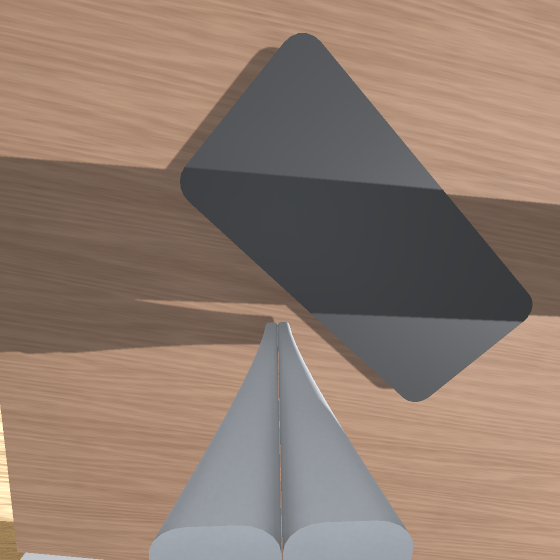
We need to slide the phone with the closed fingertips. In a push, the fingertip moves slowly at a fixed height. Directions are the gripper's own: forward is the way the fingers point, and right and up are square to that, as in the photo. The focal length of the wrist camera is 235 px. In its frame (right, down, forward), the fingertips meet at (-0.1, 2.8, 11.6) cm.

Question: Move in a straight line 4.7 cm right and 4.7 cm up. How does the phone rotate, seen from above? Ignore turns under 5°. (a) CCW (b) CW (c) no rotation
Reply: c
